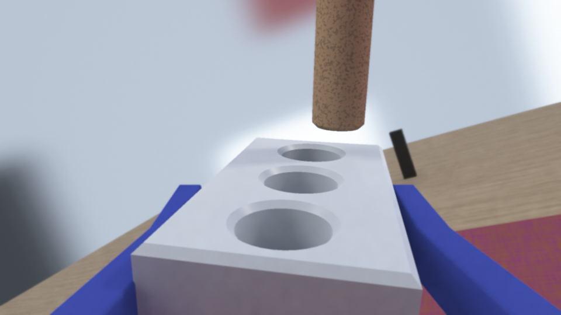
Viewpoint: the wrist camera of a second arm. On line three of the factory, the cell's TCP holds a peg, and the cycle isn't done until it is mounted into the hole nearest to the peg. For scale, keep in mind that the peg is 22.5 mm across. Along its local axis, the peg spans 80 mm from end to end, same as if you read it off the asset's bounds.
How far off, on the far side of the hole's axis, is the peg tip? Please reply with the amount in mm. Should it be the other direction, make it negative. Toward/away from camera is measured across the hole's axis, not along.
+2.2
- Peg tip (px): (337, 127)
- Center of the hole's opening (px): (311, 151)
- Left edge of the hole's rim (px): (282, 150)
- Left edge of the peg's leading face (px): (316, 126)
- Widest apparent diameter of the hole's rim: 59 px
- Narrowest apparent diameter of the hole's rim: 16 px
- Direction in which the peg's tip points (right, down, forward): [-0.02, 0.96, 0.29]
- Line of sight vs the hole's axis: 75 deg
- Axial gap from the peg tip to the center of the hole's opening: 11.1 mm
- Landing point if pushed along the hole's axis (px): (336, 151)
